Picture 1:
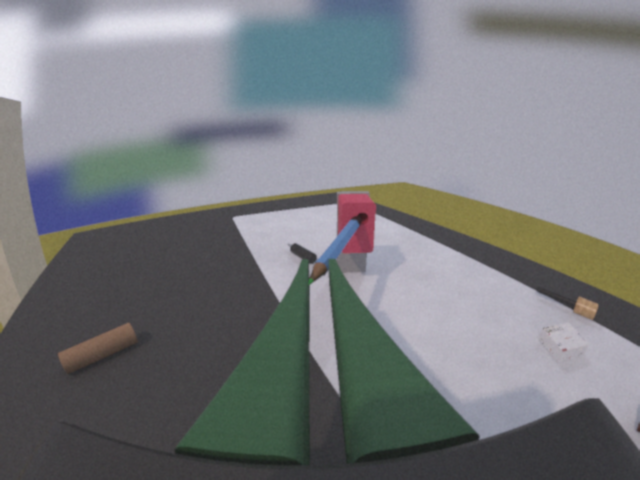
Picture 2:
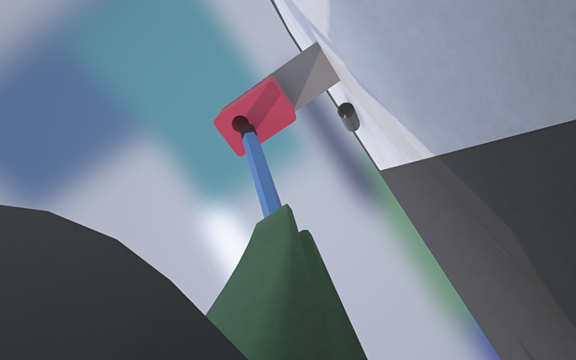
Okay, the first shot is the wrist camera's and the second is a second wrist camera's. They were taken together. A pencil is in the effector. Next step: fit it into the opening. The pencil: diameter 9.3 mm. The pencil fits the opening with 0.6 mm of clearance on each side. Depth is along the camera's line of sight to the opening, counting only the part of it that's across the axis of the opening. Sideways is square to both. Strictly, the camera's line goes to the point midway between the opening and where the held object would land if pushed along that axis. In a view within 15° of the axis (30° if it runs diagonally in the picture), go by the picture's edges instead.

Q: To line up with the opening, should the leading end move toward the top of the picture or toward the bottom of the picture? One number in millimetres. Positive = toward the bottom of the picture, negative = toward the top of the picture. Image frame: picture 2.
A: -3.1

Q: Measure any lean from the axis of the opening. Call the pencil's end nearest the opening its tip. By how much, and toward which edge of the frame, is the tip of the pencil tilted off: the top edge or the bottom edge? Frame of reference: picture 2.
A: 16° toward the top edge
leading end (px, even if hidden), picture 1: (356, 221)
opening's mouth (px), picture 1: (362, 218)
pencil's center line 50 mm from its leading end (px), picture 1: (339, 243)
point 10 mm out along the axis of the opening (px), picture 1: (364, 222)
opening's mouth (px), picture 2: (240, 124)
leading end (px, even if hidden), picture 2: (247, 129)
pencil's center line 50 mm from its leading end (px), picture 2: (262, 177)
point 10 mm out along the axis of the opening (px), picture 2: (238, 127)
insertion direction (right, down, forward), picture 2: [-0.03, -0.34, 0.94]

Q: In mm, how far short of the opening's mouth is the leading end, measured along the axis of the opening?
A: Can't tell exactly at this size: roughly 0 to 9 mm. A closer look would help.
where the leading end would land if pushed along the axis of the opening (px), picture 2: (247, 129)
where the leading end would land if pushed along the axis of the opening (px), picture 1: (356, 220)

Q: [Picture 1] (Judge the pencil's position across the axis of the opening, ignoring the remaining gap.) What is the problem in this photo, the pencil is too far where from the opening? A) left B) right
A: A
